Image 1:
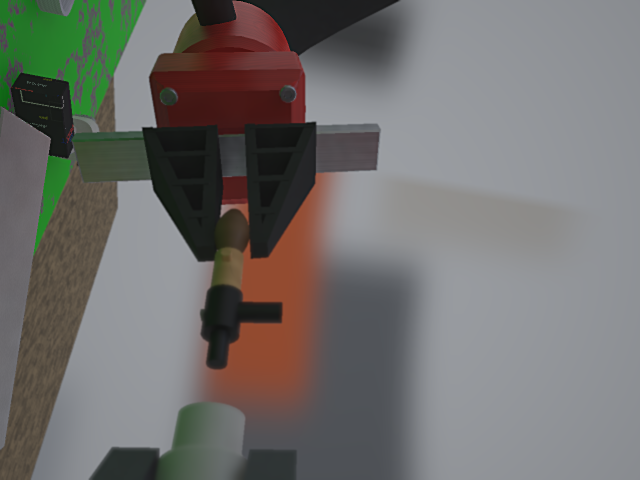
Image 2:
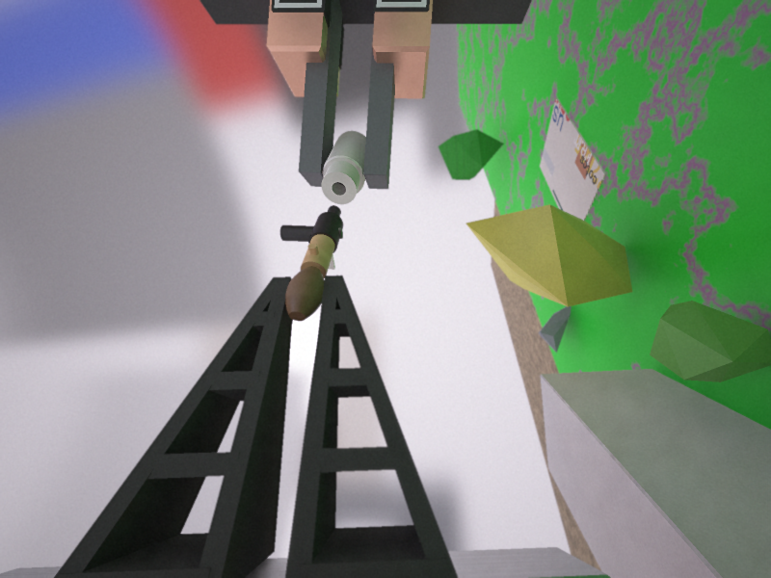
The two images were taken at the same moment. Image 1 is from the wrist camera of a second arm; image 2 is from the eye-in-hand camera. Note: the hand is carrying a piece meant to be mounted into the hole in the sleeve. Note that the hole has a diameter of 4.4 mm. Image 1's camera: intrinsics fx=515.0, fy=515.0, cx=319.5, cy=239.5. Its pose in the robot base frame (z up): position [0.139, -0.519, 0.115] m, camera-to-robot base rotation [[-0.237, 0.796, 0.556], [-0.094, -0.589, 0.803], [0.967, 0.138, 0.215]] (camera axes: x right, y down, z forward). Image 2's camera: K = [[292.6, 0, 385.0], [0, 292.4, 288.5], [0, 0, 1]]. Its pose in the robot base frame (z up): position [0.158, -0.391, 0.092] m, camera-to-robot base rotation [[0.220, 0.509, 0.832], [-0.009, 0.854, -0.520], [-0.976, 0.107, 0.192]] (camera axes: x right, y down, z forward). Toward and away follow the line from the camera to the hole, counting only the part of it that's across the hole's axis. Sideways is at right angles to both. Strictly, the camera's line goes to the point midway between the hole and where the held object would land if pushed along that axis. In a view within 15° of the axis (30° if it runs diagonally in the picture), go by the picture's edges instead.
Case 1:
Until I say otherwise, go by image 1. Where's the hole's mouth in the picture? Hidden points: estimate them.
(211, 417)
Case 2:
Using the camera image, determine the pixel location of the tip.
(216, 364)
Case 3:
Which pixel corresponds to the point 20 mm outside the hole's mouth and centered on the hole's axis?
(226, 317)
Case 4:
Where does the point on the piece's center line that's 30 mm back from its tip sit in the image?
(231, 242)
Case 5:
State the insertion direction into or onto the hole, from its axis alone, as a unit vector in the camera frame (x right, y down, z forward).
[0.00, 0.73, -0.68]
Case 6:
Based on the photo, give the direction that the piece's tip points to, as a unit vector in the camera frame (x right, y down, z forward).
[0.02, 0.75, -0.67]
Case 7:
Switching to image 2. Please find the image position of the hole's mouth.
(338, 188)
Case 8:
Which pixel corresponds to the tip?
(334, 210)
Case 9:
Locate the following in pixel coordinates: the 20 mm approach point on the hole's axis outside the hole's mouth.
(323, 227)
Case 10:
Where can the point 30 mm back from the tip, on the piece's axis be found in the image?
(308, 284)
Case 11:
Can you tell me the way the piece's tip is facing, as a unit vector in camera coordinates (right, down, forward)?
[0.07, -0.73, 0.68]
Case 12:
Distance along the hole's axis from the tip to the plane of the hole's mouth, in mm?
10.4 mm
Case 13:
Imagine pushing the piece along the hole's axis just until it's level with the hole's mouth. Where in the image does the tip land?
(341, 192)
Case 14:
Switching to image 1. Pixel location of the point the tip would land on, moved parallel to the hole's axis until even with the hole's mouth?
(208, 419)
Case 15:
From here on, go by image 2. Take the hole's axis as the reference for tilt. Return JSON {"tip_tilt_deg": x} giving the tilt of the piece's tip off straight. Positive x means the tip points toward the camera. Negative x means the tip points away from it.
{"tip_tilt_deg": -2}
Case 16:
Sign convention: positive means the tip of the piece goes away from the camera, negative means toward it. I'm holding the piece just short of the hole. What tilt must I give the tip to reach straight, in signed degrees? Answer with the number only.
-2
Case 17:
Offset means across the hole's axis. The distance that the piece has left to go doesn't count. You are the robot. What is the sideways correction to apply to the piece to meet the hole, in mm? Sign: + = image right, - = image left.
-1.1 mm
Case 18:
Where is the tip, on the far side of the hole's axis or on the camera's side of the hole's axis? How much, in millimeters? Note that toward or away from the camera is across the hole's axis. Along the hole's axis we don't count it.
far side, 0.7 mm
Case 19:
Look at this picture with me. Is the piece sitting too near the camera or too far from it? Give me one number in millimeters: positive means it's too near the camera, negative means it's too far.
-0.7 mm
